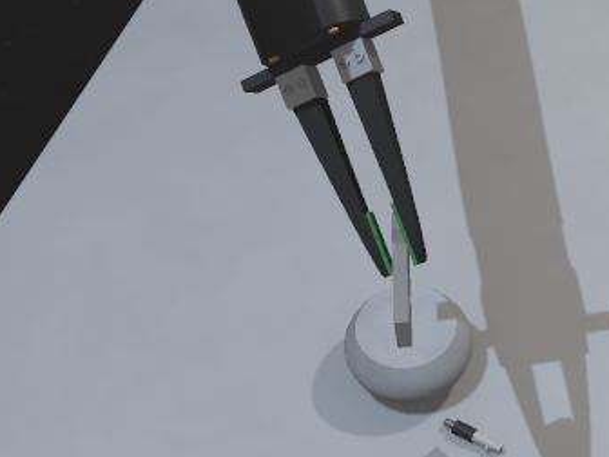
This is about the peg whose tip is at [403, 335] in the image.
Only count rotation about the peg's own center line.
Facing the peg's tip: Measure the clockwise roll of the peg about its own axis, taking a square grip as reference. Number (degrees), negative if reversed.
23
